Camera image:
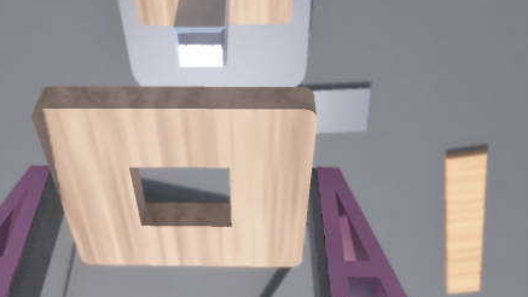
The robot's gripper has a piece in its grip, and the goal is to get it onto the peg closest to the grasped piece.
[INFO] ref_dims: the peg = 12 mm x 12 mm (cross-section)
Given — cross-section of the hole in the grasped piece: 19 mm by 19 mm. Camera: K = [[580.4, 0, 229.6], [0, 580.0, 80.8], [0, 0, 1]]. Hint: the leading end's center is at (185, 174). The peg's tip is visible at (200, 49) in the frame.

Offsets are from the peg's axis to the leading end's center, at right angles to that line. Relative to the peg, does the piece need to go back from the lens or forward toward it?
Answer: Forward toward the lens, 7.3 mm.
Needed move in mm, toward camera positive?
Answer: 7.3 mm
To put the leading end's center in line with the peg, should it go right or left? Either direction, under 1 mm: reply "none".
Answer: none
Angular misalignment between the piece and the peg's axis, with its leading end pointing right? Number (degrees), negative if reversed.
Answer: 0
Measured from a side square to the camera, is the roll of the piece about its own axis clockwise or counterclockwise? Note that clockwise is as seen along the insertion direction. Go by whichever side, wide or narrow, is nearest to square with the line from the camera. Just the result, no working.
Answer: Counterclockwise
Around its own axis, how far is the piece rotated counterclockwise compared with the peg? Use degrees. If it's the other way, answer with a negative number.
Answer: -1
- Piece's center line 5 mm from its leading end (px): (183, 194)
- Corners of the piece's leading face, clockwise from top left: (37, 85), (315, 85), (299, 244), (88, 241)
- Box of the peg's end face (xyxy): [177, 32, 222, 66]
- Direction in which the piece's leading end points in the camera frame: [0.03, -0.66, 0.75]
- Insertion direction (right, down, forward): [0.03, -0.66, 0.75]
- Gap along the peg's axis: 32.6 mm
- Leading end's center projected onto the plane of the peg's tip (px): (197, 72)
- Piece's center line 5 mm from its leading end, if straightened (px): (183, 194)
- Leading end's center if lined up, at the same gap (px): (188, 151)
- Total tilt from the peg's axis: 0 degrees
